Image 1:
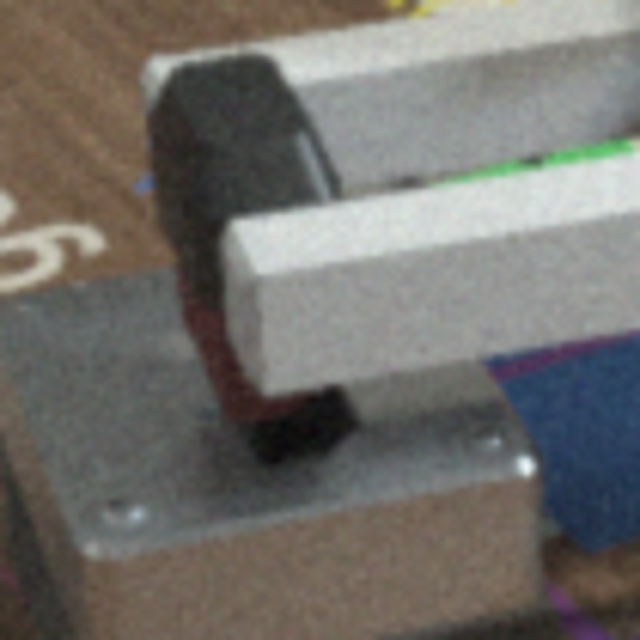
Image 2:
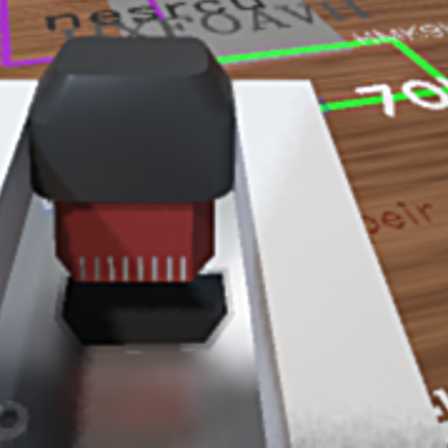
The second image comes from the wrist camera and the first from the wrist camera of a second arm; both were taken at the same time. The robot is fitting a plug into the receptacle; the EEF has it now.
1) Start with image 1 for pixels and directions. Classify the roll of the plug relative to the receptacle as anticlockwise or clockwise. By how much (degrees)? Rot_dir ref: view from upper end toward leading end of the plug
1° clockwise
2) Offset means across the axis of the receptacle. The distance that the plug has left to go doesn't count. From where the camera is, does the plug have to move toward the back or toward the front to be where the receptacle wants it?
back
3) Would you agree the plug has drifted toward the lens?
Yes
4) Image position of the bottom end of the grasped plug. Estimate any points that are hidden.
(257, 360)
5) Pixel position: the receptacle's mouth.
(287, 399)
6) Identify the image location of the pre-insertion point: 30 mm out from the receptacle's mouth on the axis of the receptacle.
(271, 153)
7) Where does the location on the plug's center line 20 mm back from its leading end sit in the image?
(244, 195)
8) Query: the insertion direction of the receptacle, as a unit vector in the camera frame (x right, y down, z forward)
[0.05, 0.84, 0.54]
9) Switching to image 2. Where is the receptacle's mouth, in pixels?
(144, 307)
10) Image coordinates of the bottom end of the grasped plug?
(135, 251)
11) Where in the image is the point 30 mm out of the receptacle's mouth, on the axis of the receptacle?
(143, 118)
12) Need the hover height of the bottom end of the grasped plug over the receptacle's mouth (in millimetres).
6.5
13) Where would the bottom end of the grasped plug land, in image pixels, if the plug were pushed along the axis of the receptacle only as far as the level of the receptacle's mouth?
(135, 289)
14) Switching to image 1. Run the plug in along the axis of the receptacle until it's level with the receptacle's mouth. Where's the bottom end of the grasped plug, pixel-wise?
(260, 412)
